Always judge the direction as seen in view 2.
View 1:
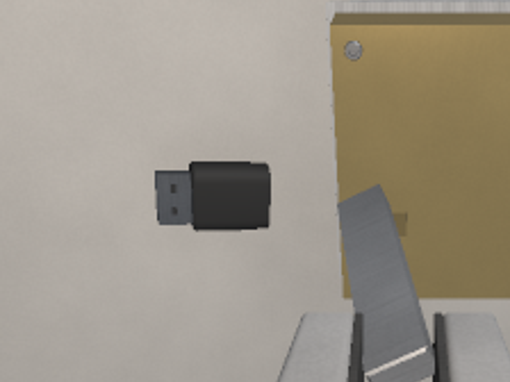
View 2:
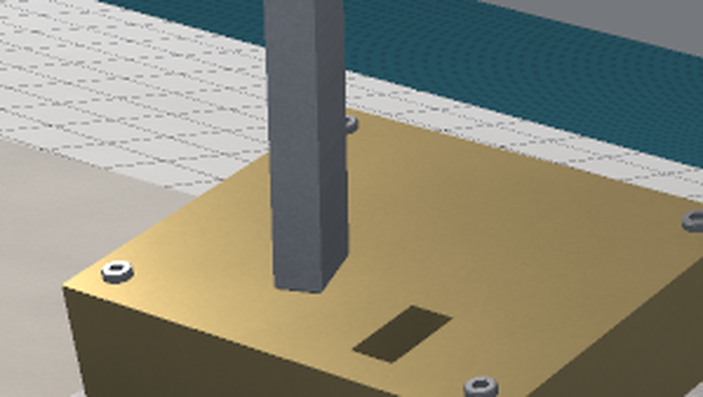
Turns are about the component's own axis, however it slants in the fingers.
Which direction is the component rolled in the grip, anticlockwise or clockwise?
Anticlockwise

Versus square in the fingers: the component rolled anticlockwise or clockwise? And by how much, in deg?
Anticlockwise, 24 deg
